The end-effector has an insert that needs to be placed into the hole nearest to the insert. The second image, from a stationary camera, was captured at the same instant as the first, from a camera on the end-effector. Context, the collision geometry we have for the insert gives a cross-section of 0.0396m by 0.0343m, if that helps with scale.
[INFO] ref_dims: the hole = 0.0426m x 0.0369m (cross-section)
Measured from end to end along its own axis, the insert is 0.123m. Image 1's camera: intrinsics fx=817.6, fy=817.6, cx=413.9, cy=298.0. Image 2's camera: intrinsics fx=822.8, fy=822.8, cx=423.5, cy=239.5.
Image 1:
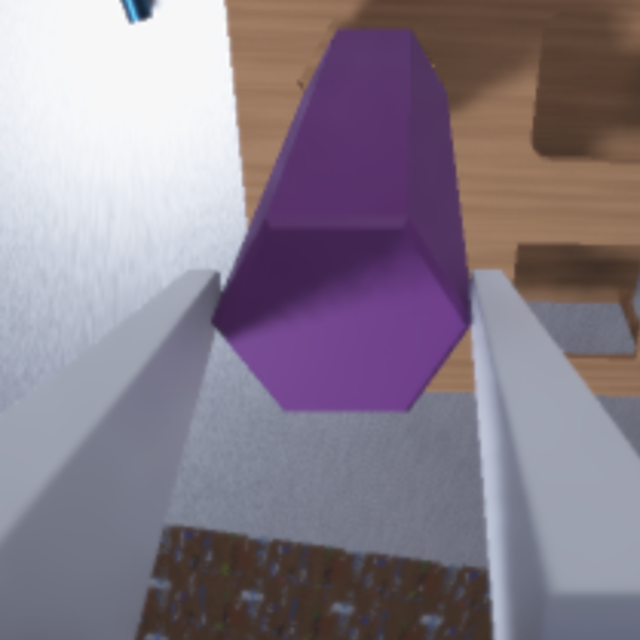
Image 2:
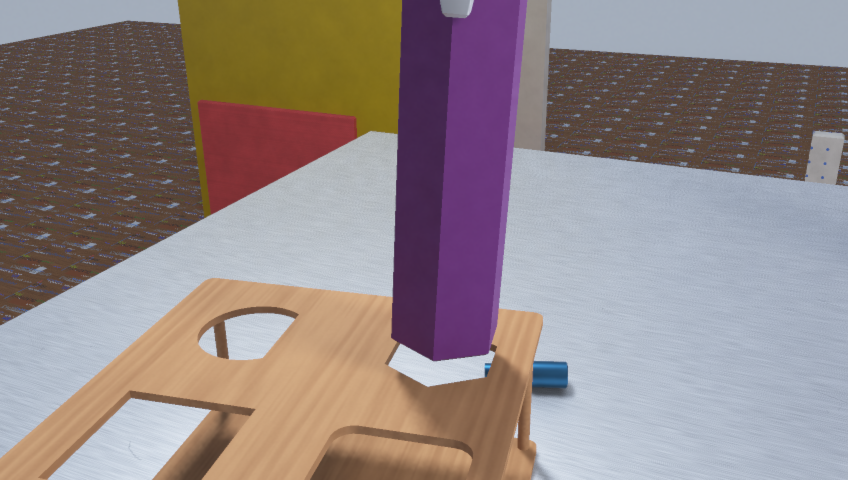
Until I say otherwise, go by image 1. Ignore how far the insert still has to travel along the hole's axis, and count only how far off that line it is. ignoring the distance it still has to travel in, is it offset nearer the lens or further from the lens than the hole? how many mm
nearer the lens, 1.7 mm

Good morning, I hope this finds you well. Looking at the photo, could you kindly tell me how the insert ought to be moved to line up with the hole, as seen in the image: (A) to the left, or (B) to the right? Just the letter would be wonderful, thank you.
A

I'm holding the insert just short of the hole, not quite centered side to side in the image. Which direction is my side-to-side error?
Rightward.

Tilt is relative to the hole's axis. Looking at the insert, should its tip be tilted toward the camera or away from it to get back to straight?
toward
